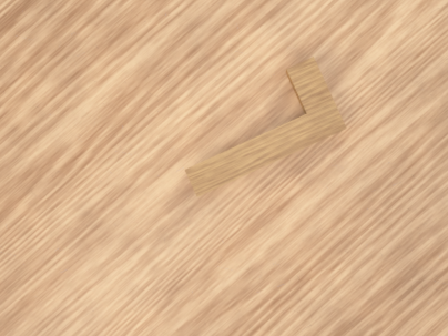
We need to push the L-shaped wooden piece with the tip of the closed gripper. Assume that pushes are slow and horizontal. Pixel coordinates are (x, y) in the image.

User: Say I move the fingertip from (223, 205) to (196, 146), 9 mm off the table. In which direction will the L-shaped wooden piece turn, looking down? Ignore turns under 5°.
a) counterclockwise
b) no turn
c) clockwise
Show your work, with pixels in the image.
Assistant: In the image, it goes mostly up.
The center of mass is at (276, 134).
The push's line passes left of the center of mass.
Pushing up, left of the center of mass, turns it clockwise.
Answer: c
